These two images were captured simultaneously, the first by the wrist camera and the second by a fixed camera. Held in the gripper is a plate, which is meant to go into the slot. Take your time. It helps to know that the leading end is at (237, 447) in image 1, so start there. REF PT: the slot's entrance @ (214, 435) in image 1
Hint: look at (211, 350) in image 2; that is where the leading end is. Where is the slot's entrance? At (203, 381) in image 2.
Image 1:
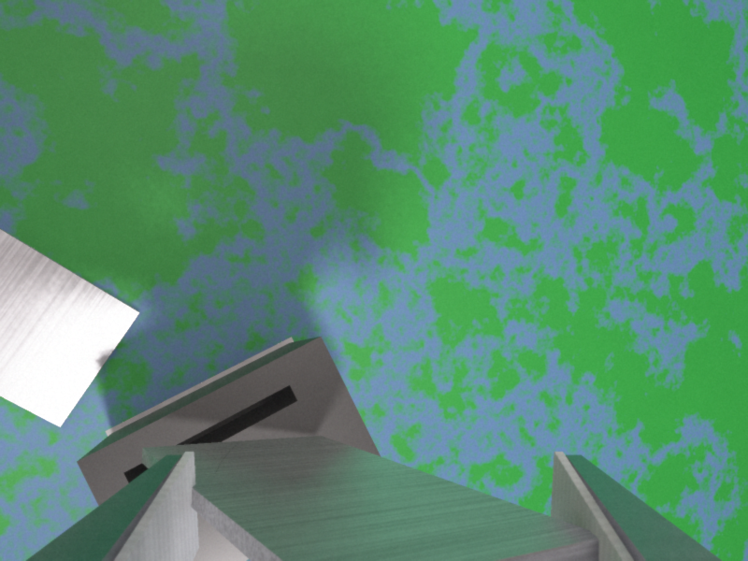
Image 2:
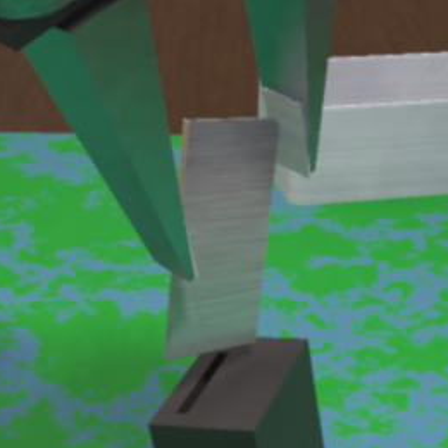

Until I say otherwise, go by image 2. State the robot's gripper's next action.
Tilt the plate's rear end 16° left and 7° to the near side, pivoting on its leading end. Twist it 28° counterclockwise, as seen from its rear end. Move the plate 4.8 mm left and 1.5 mm to the near side. Then push it straight in.
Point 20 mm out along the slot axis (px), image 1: (216, 446)
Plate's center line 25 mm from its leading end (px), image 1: (283, 471)
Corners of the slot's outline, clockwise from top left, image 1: (123, 472), (289, 384), (297, 400), (132, 490)
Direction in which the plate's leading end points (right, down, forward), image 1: [-0.52, 0.04, 0.85]
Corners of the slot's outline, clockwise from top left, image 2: (218, 351), (229, 352), (186, 413), (175, 413)
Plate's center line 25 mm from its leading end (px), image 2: (217, 282)
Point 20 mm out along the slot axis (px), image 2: (193, 332)
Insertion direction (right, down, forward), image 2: [0.15, 0.89, 0.44]
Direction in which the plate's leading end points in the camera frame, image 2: [-0.10, 0.95, 0.30]
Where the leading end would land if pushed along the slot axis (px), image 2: (216, 376)
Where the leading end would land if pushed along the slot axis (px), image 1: (234, 441)
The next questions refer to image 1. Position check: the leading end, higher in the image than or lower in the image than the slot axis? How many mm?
1.6 mm lower
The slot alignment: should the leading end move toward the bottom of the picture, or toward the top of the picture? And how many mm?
1.6 mm up
